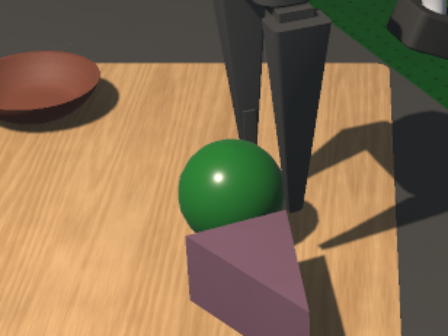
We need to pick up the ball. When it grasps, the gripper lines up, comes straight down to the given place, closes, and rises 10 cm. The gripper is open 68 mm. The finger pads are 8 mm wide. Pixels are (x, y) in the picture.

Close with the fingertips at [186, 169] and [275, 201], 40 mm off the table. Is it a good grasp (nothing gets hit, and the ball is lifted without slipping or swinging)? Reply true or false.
true
